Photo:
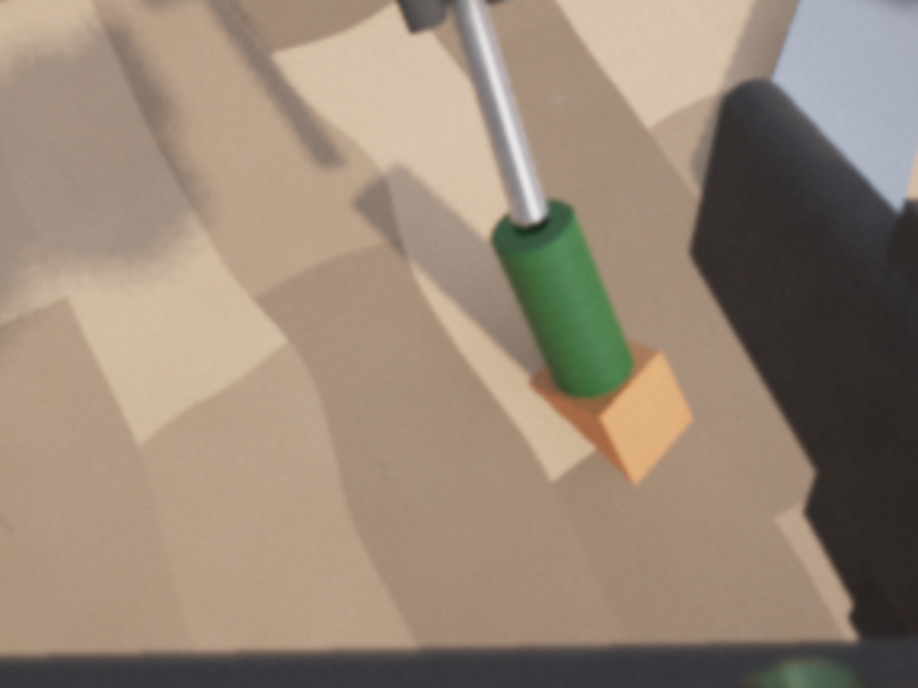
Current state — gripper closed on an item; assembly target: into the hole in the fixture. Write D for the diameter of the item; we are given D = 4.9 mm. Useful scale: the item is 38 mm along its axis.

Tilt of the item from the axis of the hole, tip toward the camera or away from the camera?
Toward
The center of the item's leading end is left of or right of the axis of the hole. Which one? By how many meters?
0.0002 m right
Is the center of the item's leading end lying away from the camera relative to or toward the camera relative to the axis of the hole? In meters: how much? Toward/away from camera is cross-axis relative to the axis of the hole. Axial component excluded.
0.0060 m toward
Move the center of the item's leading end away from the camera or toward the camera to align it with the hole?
Away
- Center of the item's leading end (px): (530, 220)
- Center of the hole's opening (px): (531, 224)
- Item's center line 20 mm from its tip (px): (489, 79)
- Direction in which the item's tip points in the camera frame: [0.30, 0.95, 0.08]
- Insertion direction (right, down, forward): [0.42, 0.81, 0.40]
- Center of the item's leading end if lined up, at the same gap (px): (520, 198)
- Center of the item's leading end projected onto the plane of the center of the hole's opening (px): (541, 246)
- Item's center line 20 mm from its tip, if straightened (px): (479, 99)
